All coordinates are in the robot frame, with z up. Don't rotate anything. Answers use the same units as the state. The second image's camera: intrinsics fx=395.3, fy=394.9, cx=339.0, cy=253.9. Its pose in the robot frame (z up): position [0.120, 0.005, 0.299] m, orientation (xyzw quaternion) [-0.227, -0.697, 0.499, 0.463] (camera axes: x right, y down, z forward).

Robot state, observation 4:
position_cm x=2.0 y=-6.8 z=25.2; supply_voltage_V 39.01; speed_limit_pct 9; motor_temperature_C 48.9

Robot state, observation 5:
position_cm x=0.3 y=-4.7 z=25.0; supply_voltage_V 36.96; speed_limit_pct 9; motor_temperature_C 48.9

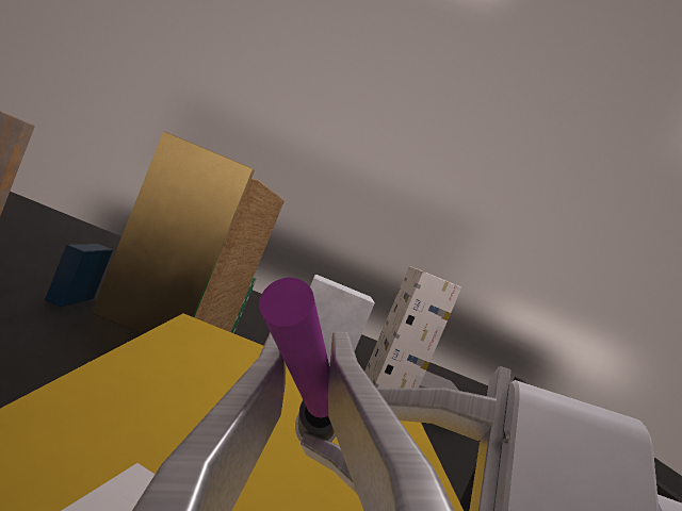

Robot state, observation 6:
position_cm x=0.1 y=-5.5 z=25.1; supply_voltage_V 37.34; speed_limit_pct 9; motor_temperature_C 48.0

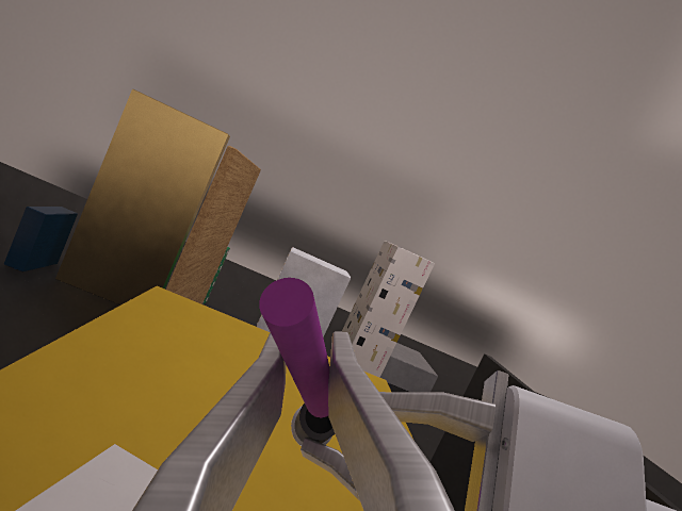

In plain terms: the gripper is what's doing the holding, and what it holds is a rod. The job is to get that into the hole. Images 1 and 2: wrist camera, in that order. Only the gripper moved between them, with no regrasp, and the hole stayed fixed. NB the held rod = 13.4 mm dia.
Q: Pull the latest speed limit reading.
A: 9%
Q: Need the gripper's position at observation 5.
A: x=0.3 y=-4.7 z=25.0
